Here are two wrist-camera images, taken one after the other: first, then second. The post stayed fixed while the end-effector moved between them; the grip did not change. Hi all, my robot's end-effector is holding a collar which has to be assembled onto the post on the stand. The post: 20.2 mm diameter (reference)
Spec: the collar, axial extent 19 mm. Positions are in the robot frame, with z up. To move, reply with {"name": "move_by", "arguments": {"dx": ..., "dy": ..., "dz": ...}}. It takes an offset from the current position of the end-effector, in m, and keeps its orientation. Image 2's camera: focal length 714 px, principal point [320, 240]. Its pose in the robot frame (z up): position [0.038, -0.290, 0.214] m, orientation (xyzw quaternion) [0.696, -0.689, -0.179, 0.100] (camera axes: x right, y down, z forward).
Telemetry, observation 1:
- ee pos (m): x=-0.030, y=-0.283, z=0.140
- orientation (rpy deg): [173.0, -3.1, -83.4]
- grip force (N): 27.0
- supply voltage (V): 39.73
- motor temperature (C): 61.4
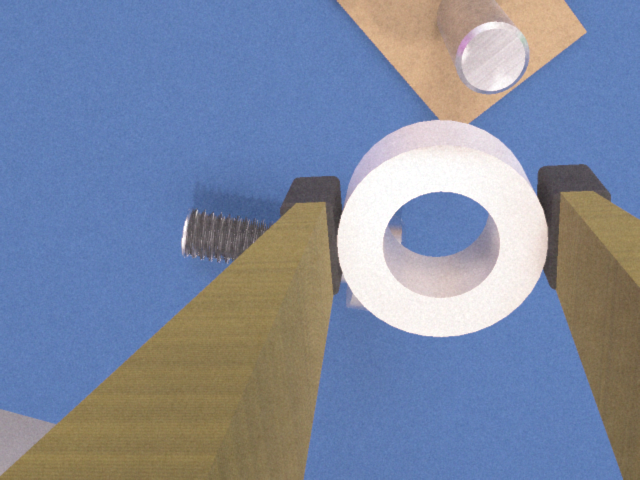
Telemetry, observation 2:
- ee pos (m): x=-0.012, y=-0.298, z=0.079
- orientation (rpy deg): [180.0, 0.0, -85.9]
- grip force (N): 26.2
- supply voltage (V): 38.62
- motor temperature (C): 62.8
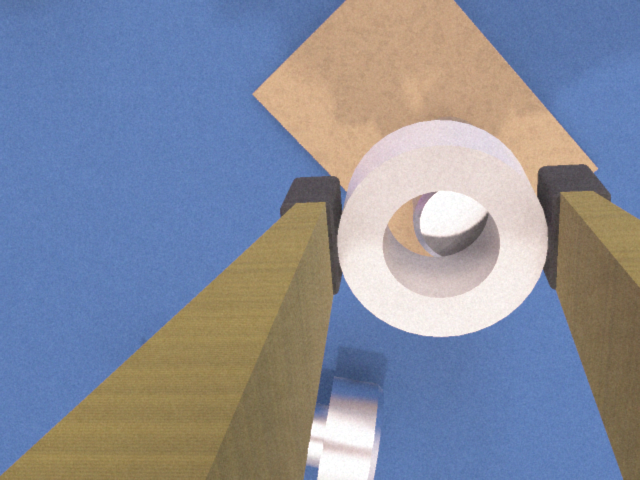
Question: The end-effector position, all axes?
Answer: x=-0.012, y=-0.298, z=0.079
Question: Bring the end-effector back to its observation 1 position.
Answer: {"name": "move_by", "arguments": {"dx": -0.018, "dy": 0.015, "dz": 0.061}}
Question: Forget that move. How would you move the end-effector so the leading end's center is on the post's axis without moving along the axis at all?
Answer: {"name": "move_by", "arguments": {"dx": -0.003, "dy": -0.005, "dz": 0.000}}
